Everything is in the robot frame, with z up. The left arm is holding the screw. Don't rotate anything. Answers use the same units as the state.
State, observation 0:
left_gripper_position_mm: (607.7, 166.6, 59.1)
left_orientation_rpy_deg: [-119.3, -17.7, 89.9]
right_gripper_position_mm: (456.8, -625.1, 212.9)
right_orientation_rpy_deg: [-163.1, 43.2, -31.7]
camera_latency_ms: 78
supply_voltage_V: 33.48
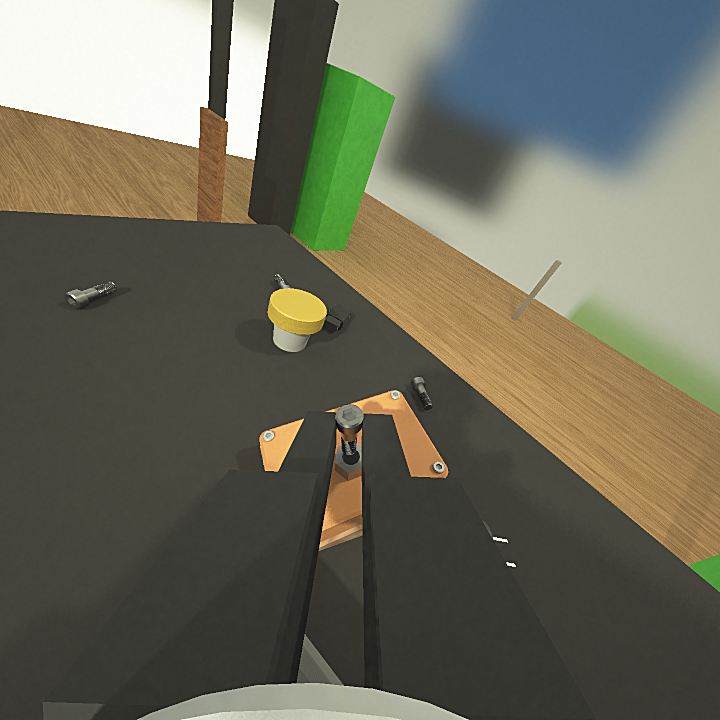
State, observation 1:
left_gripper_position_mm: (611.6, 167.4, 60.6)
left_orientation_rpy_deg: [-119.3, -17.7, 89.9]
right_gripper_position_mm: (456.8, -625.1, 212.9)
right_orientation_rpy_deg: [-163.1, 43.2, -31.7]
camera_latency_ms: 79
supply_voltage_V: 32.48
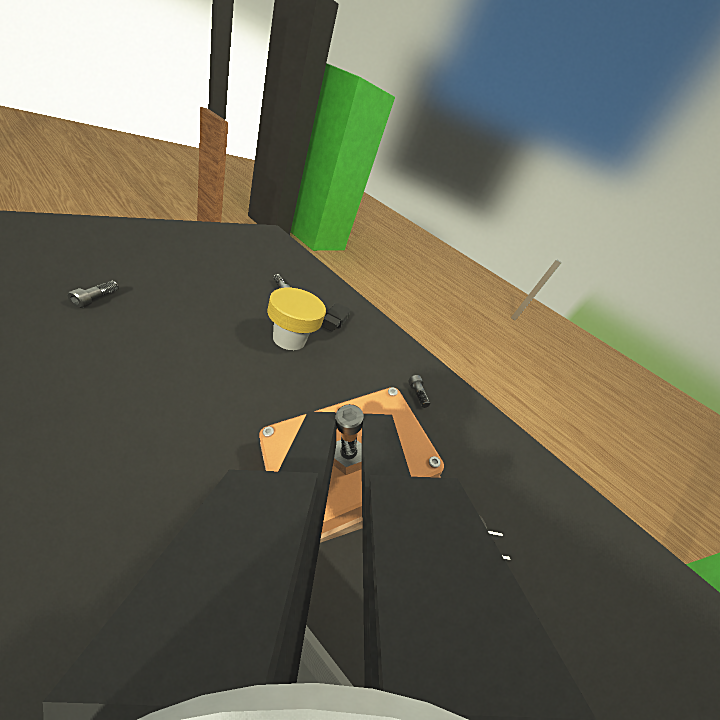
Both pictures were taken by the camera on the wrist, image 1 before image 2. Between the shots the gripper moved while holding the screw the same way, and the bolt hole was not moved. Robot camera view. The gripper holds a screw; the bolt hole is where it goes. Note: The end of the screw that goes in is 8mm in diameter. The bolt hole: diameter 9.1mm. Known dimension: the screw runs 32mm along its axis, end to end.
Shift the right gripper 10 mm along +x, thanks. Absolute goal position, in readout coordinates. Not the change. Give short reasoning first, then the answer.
Now at (456.8, -625.1, 212.9)
Move by (10.0, 0.0, 0.0)
x: 456.8 + 10.0 = 466.8
y: -625.1 + 0.0 = -625.1
z: 212.9 + 0.0 = 212.9
So: (466.8, -625.1, 212.9)
